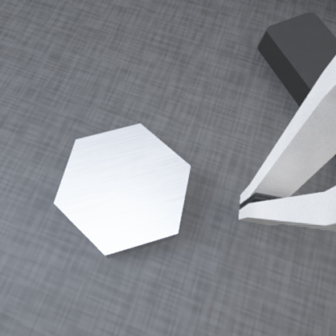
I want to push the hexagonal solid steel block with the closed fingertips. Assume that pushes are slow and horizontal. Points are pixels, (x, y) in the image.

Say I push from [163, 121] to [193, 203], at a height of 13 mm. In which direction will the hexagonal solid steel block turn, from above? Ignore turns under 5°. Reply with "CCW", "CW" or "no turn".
CW
